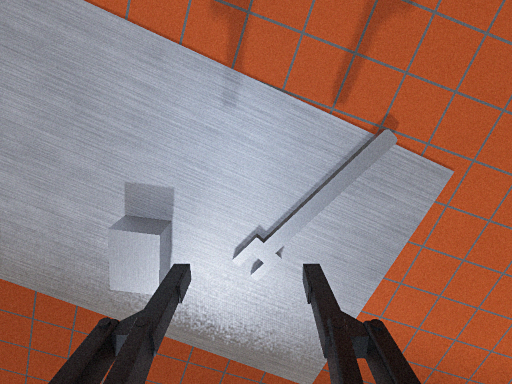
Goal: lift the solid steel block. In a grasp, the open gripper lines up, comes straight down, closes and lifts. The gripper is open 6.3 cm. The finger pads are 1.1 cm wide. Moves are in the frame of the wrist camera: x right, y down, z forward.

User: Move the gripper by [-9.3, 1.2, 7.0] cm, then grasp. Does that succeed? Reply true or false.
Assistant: true
